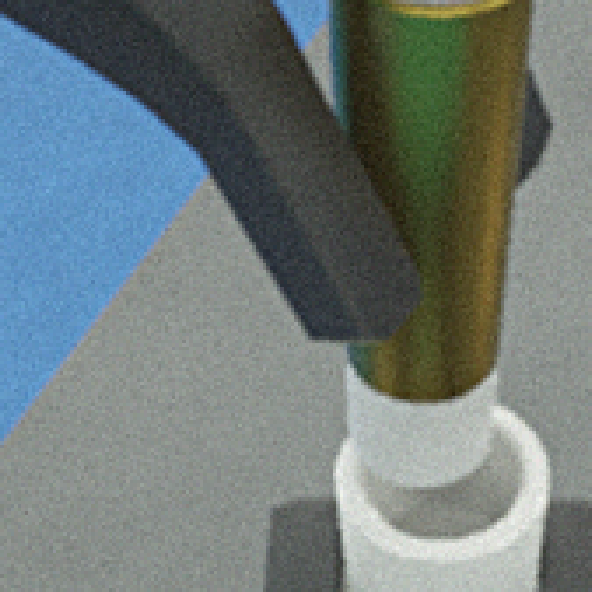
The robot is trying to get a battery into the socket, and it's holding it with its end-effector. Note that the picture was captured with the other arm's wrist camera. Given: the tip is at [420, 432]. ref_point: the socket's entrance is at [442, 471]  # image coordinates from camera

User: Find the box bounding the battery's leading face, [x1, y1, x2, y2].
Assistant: [350, 379, 490, 489]
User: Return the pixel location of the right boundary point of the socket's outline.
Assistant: [523, 470]
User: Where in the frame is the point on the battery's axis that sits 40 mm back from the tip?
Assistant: [429, 80]
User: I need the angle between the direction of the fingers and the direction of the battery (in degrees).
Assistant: 32 degrees
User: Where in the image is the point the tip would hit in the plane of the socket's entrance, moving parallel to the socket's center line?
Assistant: [421, 443]
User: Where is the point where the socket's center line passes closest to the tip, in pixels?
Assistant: [442, 460]
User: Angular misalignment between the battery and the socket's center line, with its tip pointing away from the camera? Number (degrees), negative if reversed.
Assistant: -1
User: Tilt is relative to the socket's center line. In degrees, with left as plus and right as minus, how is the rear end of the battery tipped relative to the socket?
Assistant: -2°
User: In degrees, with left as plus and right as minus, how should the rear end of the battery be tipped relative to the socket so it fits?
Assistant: +2°
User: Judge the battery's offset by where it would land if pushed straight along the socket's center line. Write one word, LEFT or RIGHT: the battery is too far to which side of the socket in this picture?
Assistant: LEFT
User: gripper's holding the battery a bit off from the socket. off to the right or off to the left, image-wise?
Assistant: to the left
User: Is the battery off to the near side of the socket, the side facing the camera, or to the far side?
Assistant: far
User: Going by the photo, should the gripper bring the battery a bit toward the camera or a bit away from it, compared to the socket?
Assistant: A bit toward the camera, 4 mm.
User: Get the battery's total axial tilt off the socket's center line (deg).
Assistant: 2 degrees
